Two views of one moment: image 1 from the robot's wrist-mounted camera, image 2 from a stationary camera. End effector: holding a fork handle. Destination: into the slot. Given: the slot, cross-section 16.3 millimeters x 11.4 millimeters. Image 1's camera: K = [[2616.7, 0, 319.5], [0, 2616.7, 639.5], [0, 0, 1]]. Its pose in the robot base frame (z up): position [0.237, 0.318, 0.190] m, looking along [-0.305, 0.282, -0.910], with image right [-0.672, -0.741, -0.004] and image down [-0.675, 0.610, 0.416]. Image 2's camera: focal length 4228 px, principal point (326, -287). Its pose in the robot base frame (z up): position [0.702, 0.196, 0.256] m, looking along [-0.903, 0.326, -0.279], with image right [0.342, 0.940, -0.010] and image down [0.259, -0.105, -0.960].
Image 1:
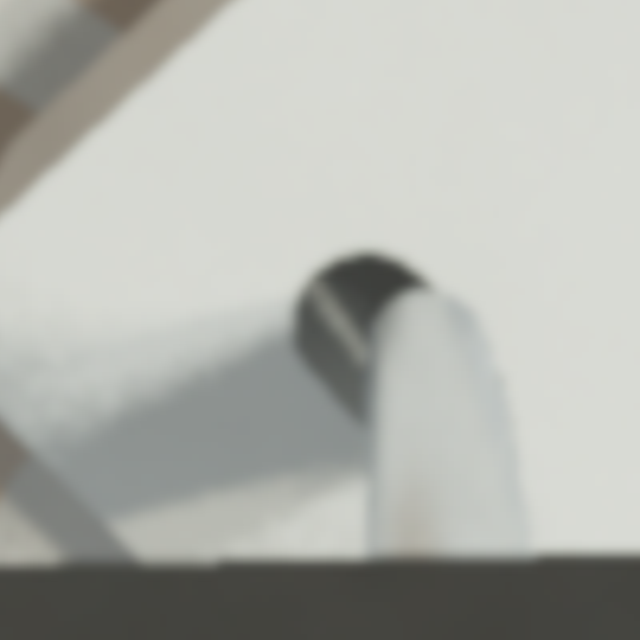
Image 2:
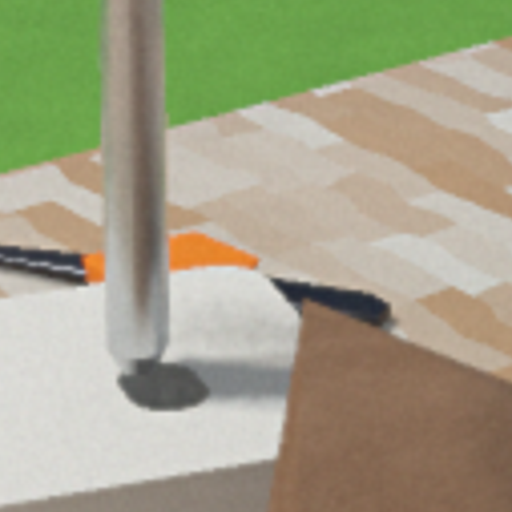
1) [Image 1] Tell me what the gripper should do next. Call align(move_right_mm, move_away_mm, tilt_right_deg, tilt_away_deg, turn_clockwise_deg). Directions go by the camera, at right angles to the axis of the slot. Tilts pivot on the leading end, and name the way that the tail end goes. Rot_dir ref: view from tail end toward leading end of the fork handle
align(-3.7, -0.6, 1, 1, -20)
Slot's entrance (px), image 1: (388, 347)
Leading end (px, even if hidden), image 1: (439, 362)
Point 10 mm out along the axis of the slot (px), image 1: (390, 391)
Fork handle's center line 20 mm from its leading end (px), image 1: (445, 450)
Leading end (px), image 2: (138, 362)
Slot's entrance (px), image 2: (162, 386)
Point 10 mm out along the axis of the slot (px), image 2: (161, 320)
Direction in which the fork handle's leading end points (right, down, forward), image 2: [0.00, 0.95, 0.31]
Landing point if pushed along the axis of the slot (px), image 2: (138, 382)
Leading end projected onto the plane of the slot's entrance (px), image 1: (437, 349)
